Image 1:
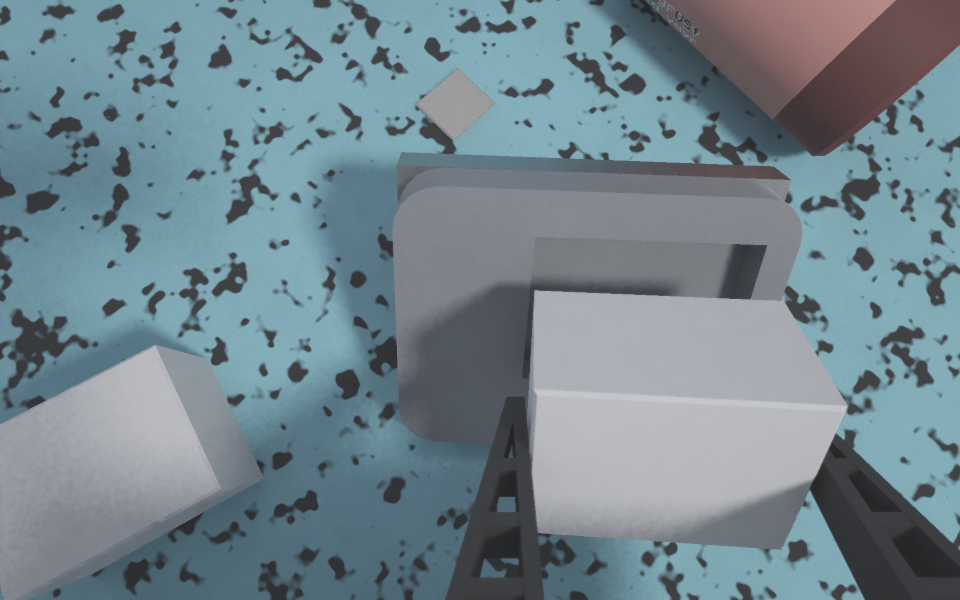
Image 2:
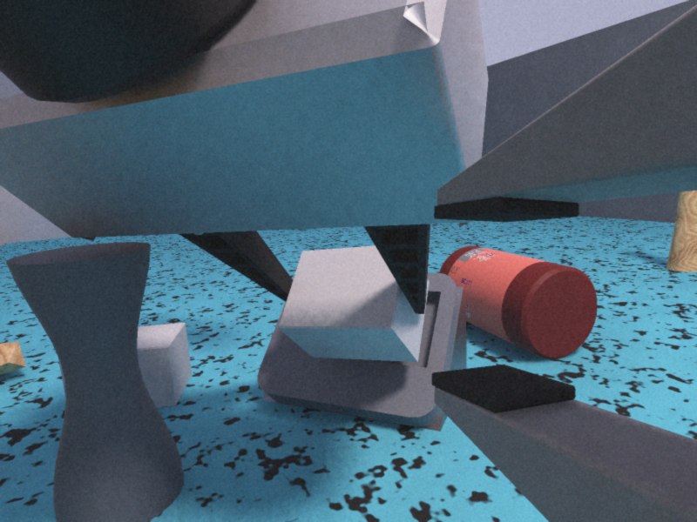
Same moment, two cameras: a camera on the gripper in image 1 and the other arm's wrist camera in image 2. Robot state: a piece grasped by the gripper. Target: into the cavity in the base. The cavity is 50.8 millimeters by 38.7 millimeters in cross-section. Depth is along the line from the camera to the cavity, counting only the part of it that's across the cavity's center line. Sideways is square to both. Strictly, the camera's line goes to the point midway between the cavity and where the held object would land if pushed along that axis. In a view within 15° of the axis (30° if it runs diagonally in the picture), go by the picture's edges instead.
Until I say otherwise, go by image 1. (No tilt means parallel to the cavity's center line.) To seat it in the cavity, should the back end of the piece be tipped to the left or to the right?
right
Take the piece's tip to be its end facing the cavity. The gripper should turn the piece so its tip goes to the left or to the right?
So the tip goes to the left.
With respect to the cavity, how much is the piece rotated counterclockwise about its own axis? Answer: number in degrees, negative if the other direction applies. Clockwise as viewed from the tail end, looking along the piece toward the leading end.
2
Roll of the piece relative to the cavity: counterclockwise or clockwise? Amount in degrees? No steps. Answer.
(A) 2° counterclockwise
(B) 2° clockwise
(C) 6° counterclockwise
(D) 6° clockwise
A
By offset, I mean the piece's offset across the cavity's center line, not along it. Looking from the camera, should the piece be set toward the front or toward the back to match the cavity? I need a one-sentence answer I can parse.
It should be set toward the front.
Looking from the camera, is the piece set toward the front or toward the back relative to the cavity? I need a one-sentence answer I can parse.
It is set toward the back.
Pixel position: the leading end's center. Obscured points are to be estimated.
[643, 365]
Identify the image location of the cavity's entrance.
[636, 316]
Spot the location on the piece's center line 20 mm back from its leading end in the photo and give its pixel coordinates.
[658, 431]
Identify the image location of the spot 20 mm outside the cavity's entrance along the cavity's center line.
[658, 368]
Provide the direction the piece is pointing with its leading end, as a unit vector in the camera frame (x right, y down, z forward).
[0.08, -0.55, 0.83]
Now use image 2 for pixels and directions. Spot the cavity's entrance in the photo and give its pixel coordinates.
[381, 323]
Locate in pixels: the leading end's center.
[370, 320]
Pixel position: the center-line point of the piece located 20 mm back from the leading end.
[353, 299]
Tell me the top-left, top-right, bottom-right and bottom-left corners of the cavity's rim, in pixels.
[343, 286], [441, 291], [426, 367], [321, 354]
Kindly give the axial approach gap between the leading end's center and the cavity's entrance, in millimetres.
12.0 mm
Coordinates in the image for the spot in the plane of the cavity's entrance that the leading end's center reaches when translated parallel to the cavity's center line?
[378, 333]
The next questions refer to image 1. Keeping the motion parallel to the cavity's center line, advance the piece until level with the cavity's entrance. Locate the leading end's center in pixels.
[631, 334]
